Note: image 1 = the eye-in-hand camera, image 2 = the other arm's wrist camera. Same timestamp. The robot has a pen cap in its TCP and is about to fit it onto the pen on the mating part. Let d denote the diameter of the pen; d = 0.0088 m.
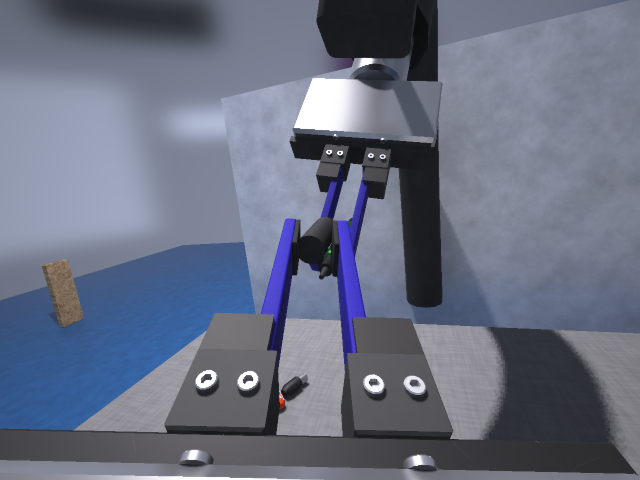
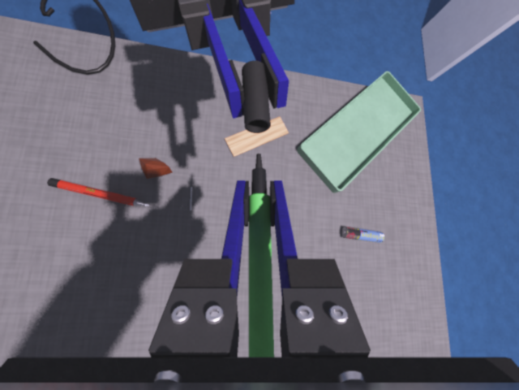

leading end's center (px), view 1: (325,228)
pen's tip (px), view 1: (321,277)
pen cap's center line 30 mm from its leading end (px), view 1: (310,248)
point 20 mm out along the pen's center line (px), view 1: (310,295)
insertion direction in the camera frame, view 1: [0.27, -0.30, 0.91]
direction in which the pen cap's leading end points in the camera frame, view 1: [0.22, -0.31, 0.93]
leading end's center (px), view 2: (257,126)
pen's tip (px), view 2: (258,154)
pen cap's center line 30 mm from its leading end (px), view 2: (254,73)
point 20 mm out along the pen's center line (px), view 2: (258,123)
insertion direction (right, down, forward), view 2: [0.01, 0.96, -0.28]
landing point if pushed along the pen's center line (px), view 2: (257,127)
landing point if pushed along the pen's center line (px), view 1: (325,228)

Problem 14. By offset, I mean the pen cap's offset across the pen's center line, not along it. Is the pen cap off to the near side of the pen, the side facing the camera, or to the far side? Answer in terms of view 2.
near

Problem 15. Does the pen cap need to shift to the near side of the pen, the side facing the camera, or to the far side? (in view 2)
far

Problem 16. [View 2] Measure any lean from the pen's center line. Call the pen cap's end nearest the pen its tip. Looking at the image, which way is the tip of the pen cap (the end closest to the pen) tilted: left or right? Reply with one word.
right

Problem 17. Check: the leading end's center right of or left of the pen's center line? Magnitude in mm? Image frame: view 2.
0 mm

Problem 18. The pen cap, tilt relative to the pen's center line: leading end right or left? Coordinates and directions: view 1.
left

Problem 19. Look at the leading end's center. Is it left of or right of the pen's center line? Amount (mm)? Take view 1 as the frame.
right, 2 mm
